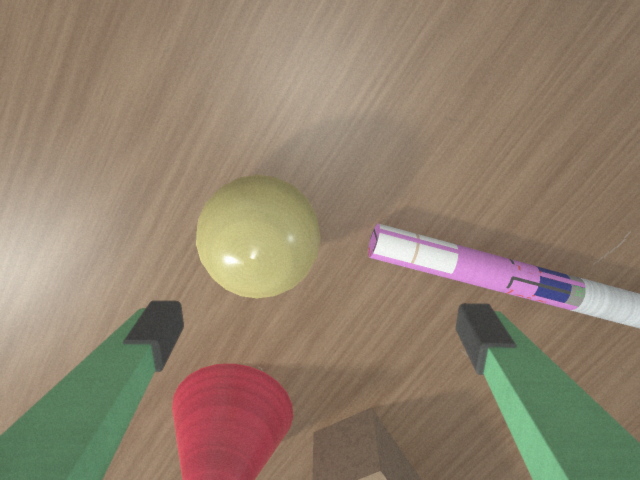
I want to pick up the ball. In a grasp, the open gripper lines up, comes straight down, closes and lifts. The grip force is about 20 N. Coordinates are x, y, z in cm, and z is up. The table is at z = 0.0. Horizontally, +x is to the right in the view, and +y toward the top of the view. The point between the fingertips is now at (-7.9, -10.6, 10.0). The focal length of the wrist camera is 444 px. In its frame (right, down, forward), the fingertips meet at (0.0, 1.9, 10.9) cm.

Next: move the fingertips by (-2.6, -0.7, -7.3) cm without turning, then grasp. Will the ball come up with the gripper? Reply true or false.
true

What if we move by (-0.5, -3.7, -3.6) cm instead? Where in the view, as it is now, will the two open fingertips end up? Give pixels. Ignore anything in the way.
(212, 347) and (401, 349)

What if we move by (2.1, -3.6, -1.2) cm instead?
(278, 394) and (501, 396)

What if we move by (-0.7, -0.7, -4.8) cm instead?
(206, 257) and (397, 258)

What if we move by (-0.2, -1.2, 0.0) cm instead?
(182, 356) and (444, 358)

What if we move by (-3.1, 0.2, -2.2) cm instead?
(98, 265) and (329, 267)

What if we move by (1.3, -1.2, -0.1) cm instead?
(240, 353) and (501, 355)
